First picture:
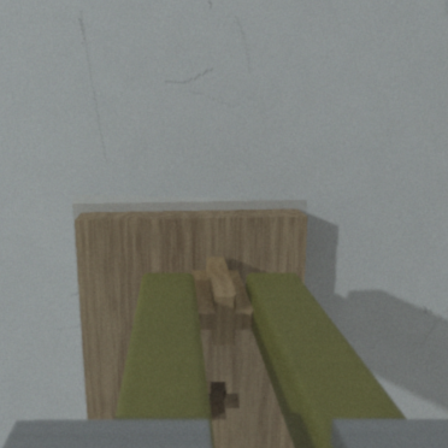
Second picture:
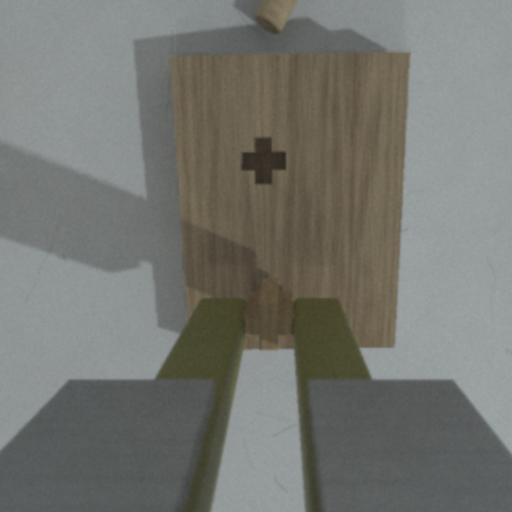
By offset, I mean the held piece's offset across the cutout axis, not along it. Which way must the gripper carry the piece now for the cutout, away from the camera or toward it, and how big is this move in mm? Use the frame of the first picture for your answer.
Away from the camera, 41.0 mm.
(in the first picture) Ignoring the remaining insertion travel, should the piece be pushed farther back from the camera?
Yes.
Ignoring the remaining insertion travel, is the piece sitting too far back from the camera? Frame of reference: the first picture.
No.
